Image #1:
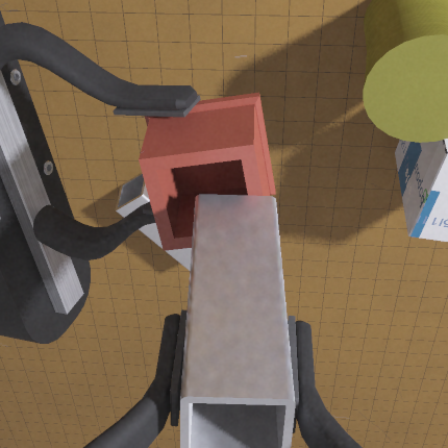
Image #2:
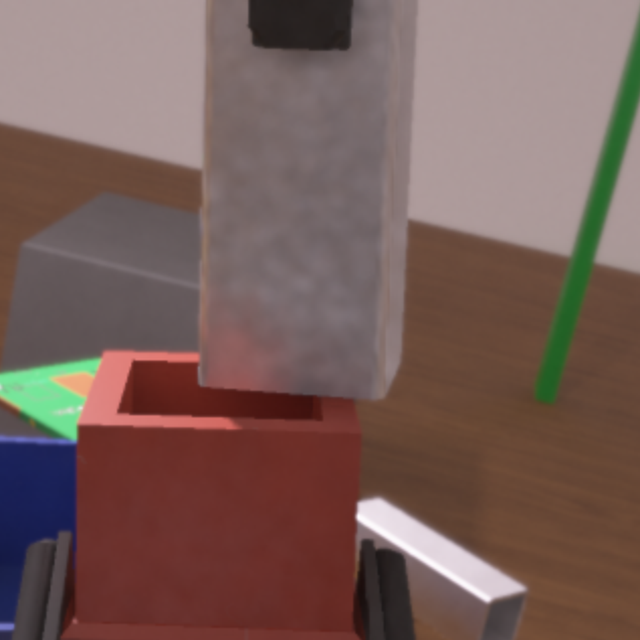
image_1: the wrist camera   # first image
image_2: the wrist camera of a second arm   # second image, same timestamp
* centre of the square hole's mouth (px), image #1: [206, 200]
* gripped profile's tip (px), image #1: [234, 228]
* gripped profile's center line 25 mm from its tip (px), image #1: [235, 293]
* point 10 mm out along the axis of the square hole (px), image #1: [203, 224]
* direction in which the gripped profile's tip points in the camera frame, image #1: [0.01, -0.52, 0.86]
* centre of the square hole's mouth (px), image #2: [221, 388]
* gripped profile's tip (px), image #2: [303, 371]
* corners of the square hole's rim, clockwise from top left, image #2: [132, 359], [314, 365], [323, 420], [116, 414]
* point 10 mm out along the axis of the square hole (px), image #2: [224, 297]
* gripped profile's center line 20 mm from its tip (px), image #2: [309, 191]
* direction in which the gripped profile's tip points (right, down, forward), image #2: [-0.02, 0.98, 0.20]
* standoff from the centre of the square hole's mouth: 1 mm
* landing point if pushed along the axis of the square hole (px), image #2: [303, 376]
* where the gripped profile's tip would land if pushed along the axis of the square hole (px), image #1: [234, 226]
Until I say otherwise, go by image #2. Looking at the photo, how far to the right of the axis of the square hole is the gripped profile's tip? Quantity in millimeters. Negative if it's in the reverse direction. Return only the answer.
9
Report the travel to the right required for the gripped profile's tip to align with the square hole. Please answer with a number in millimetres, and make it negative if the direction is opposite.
-9
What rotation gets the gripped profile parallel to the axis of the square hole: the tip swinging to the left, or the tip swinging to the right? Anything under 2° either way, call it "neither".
neither
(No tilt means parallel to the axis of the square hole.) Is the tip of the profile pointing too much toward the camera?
Yes
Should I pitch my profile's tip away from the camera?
Yes.
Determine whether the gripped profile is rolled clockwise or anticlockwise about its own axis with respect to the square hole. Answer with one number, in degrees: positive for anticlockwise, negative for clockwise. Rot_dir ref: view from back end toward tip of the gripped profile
-11
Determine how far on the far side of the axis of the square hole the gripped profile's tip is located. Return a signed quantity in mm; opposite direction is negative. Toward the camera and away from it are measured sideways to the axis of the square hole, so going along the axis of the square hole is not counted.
6
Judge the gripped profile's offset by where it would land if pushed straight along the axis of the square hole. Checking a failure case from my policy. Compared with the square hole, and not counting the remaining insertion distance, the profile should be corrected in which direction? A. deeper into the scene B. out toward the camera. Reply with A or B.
B
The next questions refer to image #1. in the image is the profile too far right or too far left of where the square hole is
too far right
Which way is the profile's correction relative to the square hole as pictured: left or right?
Left
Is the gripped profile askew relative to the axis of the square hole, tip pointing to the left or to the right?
left
